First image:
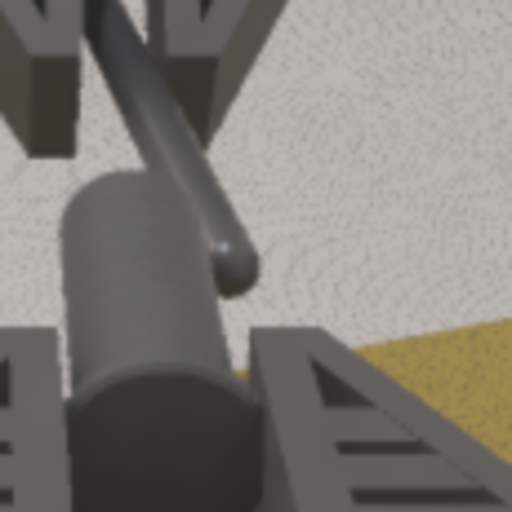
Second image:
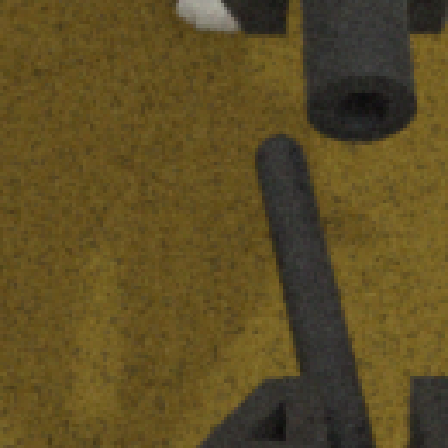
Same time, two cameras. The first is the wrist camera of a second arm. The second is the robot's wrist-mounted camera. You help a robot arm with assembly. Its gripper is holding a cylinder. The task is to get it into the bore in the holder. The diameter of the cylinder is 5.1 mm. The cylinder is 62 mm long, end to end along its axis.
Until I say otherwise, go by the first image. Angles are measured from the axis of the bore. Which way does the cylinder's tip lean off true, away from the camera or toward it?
Away
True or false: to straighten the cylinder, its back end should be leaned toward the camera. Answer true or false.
false
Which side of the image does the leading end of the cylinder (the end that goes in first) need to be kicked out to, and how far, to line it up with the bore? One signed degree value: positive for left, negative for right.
8.1°
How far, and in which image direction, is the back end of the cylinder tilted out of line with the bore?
8.1° to the left
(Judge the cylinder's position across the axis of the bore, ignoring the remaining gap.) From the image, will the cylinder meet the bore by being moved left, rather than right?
Yes
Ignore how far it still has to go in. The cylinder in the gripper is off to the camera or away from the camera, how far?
Away from the camera, 6.0 mm.
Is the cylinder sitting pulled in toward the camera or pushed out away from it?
Pushed out away from the camera, 6.0 mm.
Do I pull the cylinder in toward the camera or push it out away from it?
Pull it in toward the camera, 6.0 mm.
